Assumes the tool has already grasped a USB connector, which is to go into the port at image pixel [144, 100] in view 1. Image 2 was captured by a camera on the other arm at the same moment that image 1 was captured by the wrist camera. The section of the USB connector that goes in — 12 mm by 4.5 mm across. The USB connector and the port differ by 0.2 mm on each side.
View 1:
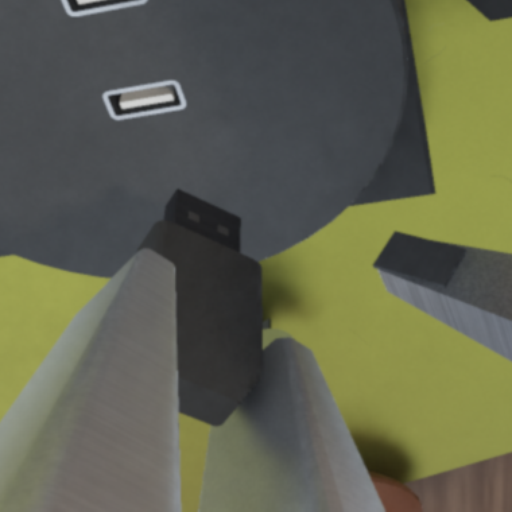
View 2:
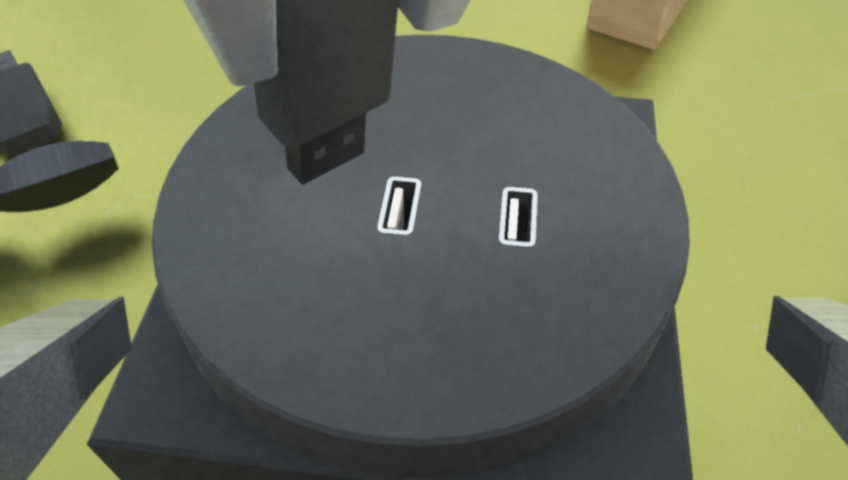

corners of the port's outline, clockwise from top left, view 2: [392, 179], [417, 182], [407, 231], [381, 228]
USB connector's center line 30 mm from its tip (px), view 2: [324, 4]
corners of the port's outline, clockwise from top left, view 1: [106, 95], [174, 83], [182, 105], [115, 116]
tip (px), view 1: [203, 211]
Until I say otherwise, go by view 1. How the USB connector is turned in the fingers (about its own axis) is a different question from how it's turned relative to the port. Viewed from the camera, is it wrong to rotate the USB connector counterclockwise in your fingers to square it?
Yes
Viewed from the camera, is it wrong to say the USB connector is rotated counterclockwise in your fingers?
No
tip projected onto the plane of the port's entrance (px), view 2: [338, 239]
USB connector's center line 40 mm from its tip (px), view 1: [189, 395]
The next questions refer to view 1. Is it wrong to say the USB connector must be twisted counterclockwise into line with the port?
No
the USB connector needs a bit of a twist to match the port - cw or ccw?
ccw
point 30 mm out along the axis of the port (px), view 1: [121, 221]
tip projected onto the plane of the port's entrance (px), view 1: [211, 133]
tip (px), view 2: [326, 160]
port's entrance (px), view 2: [399, 204]
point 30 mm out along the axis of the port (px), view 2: [393, 77]
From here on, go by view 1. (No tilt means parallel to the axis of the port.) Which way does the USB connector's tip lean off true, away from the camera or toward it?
Away
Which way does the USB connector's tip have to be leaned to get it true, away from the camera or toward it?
Toward
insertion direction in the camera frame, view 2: [0.01, 0.62, 0.78]
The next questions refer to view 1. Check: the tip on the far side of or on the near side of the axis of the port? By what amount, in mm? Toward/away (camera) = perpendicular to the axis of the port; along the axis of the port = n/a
far side, 5.2 mm
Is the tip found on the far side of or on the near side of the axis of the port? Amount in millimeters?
far side, 5.2 mm
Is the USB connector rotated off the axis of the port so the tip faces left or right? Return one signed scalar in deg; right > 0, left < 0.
-1
